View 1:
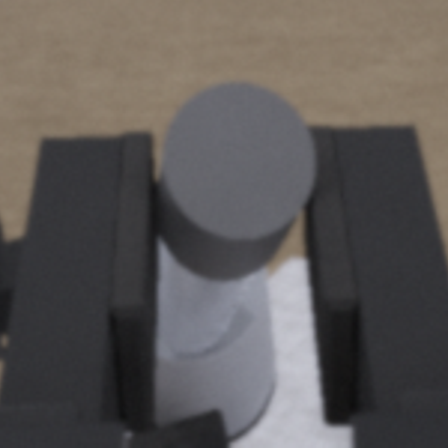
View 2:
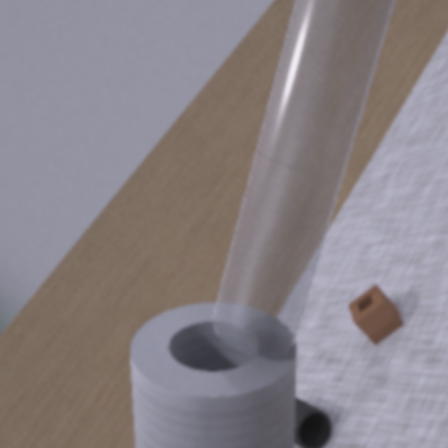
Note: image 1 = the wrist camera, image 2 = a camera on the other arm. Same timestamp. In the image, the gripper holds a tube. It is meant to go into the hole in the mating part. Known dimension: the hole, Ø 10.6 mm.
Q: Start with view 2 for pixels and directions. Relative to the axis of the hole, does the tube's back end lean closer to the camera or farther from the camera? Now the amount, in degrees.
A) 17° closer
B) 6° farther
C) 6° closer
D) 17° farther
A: B

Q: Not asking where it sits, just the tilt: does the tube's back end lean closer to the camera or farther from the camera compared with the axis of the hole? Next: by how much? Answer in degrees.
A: 6° farther

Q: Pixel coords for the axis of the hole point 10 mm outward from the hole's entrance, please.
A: (212, 269)

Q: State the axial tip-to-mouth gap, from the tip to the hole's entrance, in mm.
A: 1.4

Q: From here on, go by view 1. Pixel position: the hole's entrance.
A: (185, 274)

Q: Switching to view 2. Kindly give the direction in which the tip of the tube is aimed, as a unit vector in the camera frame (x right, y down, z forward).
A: [-0.23, 0.94, 0.24]

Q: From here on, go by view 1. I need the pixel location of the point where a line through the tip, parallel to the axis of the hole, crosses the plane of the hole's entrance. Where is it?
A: (189, 312)

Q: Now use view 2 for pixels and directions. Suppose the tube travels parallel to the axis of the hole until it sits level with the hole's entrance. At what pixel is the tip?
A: (251, 347)

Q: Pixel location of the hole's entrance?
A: (213, 345)

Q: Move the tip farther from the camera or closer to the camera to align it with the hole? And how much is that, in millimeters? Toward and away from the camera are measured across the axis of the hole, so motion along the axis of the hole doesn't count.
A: 0.4 mm farther

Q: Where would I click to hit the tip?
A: (251, 336)

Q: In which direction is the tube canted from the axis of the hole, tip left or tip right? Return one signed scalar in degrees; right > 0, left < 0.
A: -14

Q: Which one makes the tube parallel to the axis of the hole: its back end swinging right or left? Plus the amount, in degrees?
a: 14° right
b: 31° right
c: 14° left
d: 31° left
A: c

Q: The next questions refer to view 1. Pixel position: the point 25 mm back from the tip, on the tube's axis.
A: (205, 258)

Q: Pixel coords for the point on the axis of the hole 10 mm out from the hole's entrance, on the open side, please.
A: (177, 236)

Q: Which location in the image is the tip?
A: (188, 307)

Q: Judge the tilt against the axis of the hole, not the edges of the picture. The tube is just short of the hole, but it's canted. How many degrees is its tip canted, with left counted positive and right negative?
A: +6°
